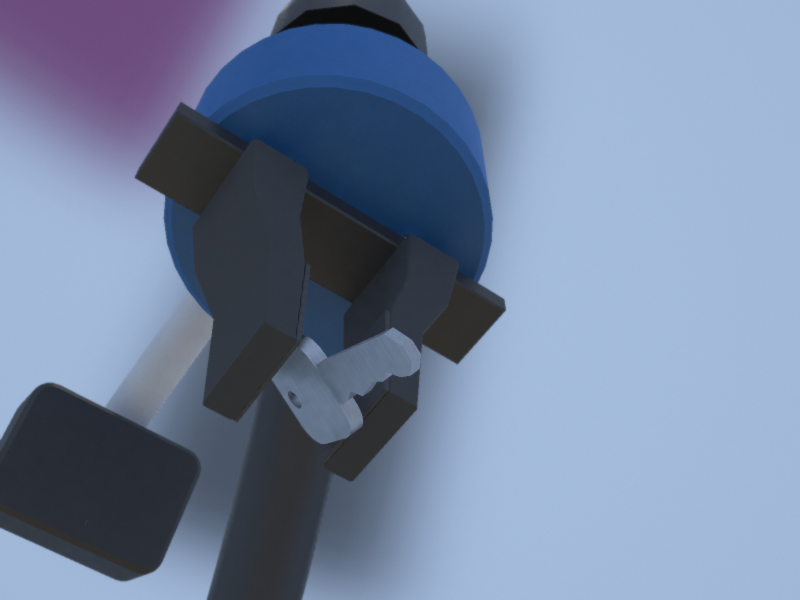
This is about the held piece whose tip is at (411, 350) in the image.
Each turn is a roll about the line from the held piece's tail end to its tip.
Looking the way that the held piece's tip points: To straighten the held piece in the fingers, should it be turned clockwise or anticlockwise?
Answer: clockwise
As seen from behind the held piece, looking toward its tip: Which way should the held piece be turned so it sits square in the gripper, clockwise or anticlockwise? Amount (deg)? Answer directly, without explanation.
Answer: 30° clockwise
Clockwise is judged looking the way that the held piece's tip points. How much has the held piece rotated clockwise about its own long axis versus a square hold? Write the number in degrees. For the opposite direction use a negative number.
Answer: -30
